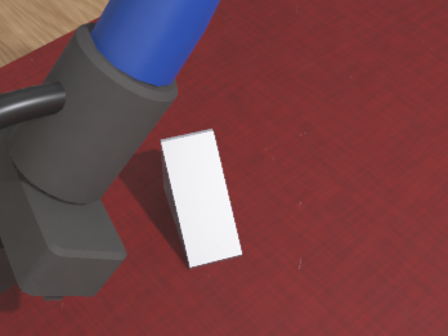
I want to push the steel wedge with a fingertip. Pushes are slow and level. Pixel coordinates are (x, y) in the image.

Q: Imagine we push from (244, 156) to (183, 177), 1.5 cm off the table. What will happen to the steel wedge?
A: It slides, and turns counterclockwise by about 35° (seen from above).
